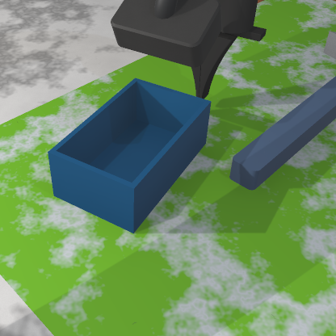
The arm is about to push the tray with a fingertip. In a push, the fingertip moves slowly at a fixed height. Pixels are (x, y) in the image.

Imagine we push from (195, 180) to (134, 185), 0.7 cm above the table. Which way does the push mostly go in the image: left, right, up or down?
left

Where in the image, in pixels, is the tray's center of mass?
(134, 152)

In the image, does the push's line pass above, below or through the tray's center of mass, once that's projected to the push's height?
Below it

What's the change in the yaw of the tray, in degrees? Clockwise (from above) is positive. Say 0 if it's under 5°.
20
